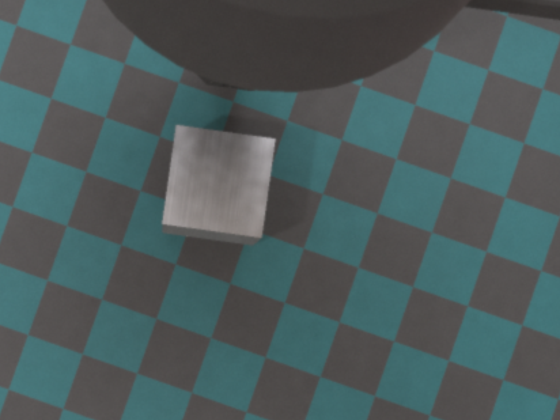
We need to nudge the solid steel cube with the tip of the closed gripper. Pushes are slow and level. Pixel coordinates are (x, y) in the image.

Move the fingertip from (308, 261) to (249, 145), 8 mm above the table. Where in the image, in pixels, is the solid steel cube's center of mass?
(216, 188)

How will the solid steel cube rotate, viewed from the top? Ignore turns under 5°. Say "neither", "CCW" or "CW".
CCW
